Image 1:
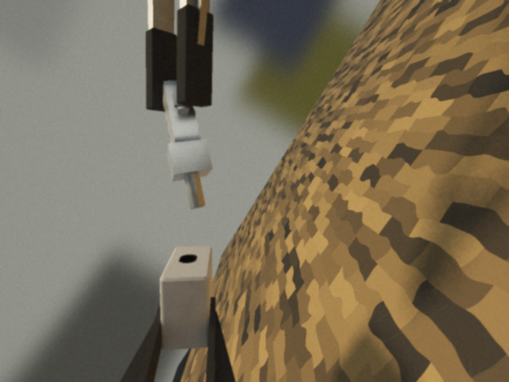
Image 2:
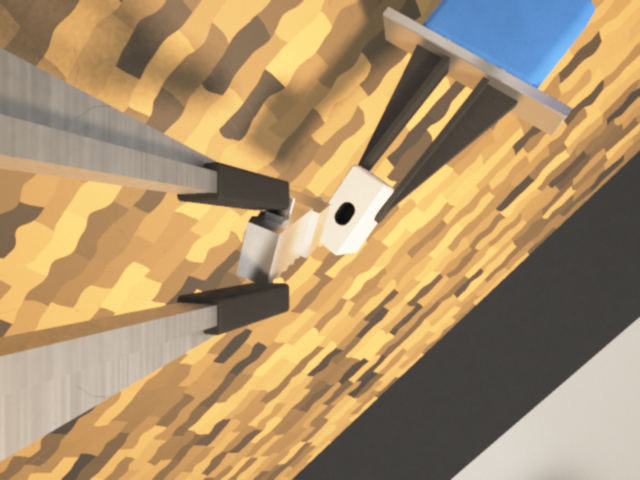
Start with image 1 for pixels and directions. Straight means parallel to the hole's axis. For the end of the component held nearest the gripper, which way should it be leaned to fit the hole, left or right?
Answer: right
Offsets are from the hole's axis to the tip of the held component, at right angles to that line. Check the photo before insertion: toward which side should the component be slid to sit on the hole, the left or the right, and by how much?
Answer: The left, 5.1 mm
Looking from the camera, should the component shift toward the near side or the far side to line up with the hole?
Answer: Near side
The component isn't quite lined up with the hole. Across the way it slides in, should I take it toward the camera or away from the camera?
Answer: toward
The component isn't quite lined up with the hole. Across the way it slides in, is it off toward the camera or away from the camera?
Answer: away
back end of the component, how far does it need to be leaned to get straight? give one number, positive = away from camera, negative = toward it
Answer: -15°
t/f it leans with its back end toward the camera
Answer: false
